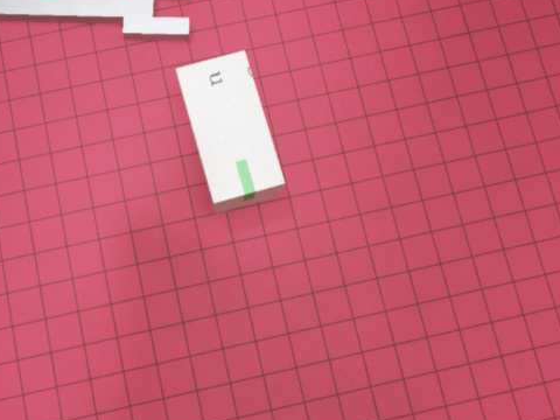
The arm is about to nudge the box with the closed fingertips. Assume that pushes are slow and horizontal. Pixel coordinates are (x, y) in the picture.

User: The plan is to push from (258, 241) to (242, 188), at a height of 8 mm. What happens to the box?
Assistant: It slides along with almost no turn.
